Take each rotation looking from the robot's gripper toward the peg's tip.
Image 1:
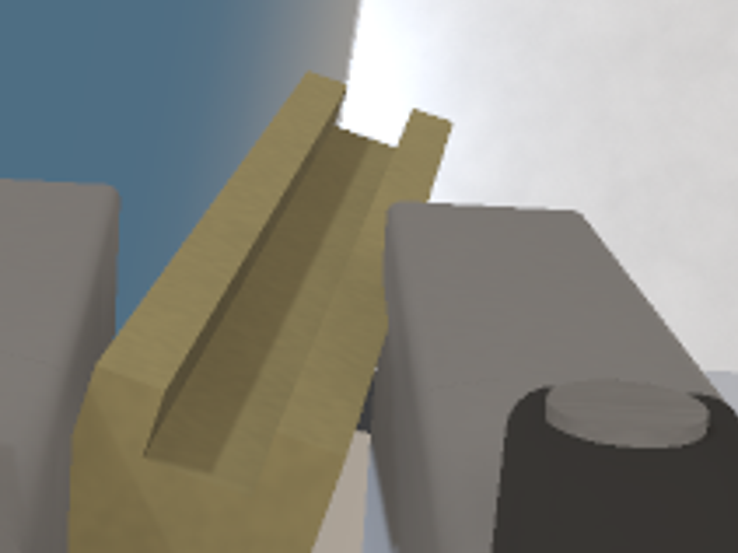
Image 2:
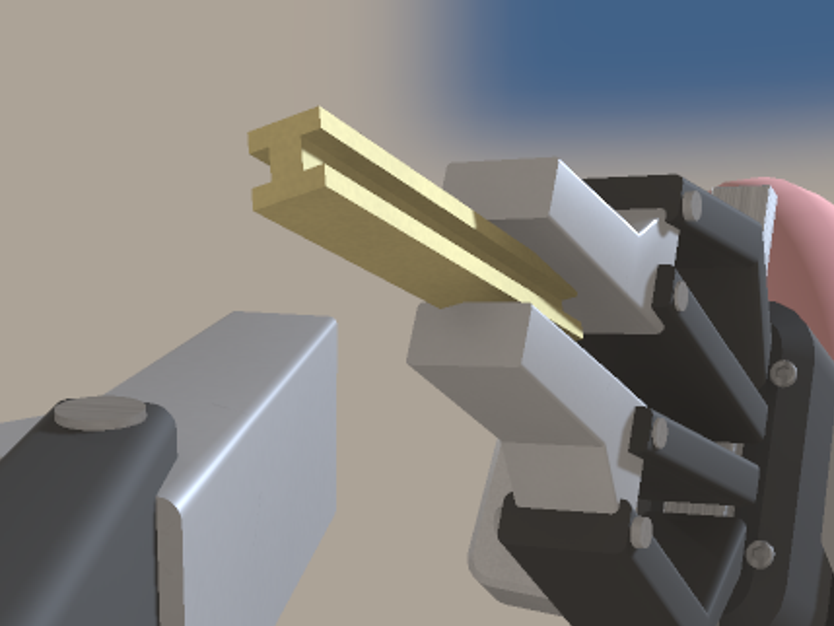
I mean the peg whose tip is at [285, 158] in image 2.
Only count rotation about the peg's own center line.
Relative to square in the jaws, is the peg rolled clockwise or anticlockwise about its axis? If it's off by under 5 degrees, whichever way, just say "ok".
Clockwise
